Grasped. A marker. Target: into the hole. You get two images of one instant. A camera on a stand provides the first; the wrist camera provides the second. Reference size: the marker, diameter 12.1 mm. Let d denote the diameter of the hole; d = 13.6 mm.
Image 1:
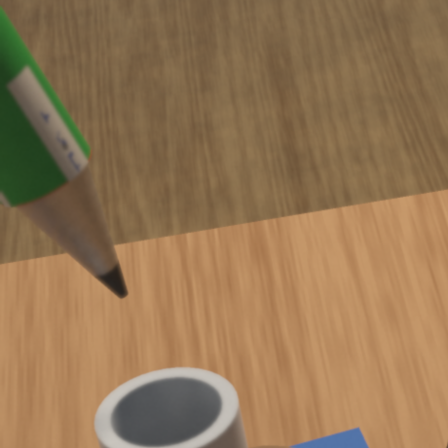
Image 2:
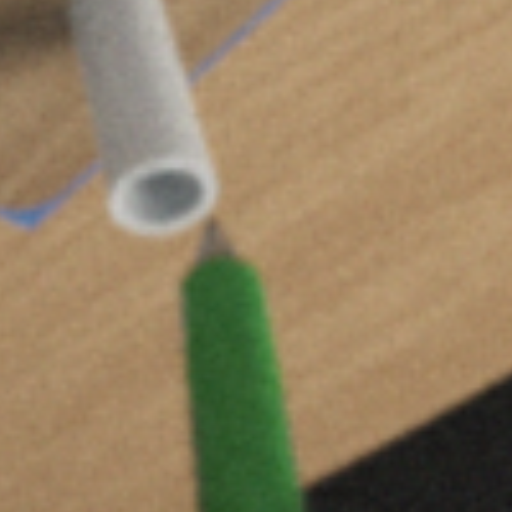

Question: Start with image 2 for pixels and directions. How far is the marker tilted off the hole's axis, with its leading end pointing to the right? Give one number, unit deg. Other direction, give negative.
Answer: 5
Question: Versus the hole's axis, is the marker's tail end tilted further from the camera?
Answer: no
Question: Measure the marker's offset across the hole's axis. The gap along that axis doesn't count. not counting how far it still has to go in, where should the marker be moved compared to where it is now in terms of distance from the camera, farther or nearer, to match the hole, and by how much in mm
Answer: farther, 6.1 mm
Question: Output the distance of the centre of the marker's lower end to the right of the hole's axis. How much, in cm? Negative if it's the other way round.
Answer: 0.62
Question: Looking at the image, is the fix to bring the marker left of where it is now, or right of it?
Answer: The fix is to bring it left.
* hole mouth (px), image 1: (166,411)
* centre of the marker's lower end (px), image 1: (123,295)
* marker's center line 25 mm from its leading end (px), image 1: (14,127)
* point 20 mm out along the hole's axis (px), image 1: (135,275)
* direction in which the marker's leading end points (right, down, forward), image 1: [0.38, 0.74, 0.55]
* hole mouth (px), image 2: (163,197)
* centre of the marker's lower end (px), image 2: (211,219)
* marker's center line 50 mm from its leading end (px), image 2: (242,450)
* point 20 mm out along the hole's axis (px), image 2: (188,294)
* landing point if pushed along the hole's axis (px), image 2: (194,162)
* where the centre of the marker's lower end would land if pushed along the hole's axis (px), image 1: (142,374)
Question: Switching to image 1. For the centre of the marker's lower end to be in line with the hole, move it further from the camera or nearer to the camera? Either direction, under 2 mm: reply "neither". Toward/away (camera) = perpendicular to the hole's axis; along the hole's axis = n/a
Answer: nearer
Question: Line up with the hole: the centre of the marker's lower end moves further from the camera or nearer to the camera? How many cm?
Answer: nearer, 0.86 cm
